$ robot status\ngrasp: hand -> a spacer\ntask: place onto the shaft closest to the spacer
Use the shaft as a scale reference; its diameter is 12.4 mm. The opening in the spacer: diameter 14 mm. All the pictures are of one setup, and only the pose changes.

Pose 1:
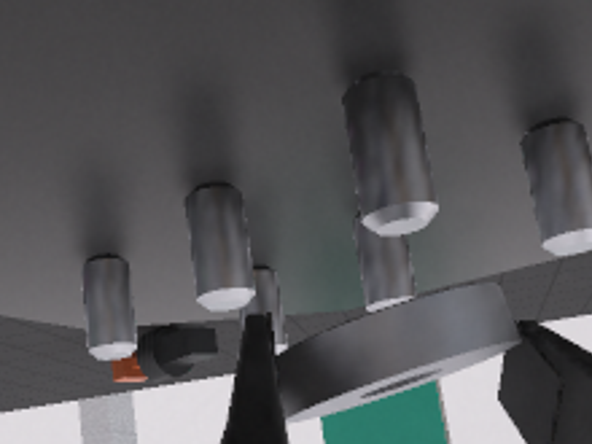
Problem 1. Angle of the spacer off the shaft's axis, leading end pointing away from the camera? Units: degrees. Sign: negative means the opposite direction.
-3
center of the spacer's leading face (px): (379, 328)
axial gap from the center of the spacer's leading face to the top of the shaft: 16 mm

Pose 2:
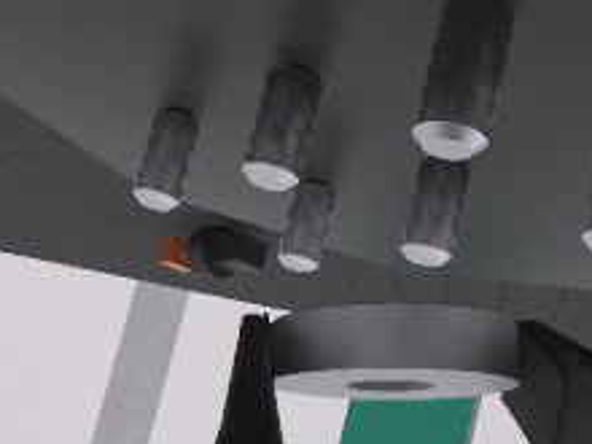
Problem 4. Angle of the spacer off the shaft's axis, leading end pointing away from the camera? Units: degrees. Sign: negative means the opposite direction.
0
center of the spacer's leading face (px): (388, 327)
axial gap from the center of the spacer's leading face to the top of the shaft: 31 mm

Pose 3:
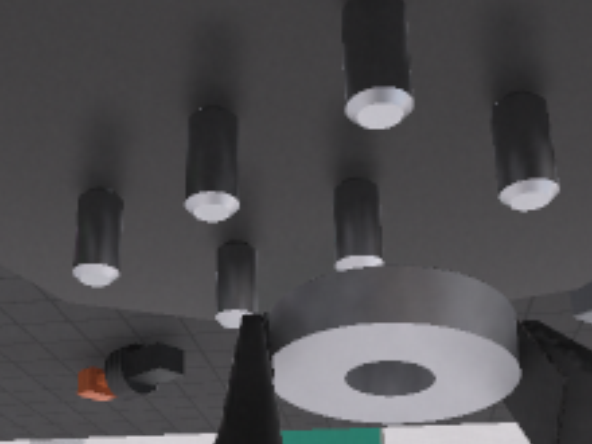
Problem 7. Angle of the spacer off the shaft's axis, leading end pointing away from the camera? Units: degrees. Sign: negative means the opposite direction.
+6
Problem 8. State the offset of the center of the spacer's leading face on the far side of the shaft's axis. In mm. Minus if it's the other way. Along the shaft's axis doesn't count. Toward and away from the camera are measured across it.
-6
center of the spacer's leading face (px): (388, 325)
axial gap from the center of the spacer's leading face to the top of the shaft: 44 mm
